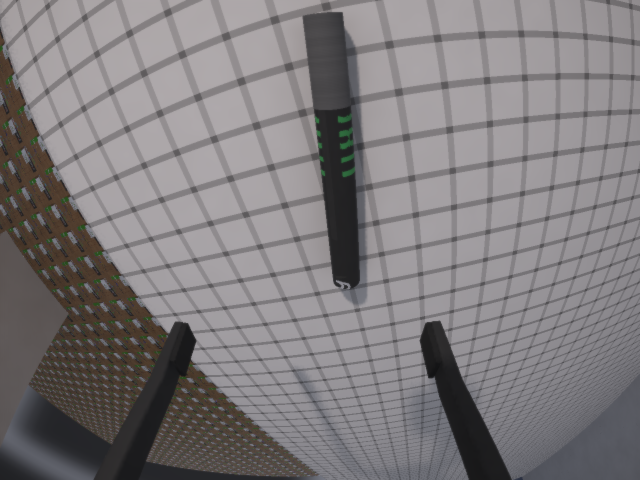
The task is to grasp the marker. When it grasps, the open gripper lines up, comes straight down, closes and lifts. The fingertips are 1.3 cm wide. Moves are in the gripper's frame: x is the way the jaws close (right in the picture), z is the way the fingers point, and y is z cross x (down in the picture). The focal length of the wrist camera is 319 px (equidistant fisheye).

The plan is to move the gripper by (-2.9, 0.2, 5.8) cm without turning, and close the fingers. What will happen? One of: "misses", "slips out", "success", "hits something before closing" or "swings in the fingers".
hits something before closing

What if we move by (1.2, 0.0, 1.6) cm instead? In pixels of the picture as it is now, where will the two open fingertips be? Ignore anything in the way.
(225, 306) and (439, 302)

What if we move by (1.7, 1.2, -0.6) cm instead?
(233, 360) and (454, 355)

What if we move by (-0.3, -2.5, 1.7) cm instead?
(180, 261) and (416, 258)
